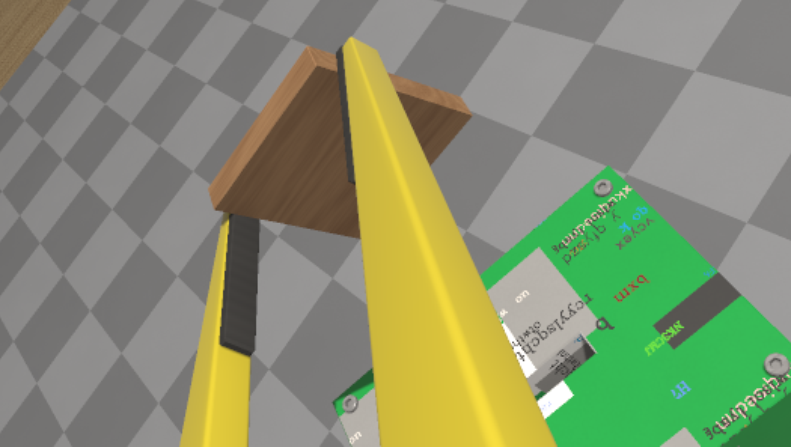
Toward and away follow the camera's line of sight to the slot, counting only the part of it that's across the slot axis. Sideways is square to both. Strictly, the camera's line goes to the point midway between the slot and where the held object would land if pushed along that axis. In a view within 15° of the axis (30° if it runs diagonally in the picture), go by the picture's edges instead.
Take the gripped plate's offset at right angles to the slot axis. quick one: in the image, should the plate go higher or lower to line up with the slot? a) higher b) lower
b
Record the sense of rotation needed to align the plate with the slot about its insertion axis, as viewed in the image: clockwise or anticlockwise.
anticlockwise
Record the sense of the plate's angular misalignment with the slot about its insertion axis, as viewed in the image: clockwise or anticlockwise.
clockwise
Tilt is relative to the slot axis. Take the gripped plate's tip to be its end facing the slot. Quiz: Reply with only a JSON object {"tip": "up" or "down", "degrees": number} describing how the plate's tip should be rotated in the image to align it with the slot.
{"tip": "down", "degrees": 20}
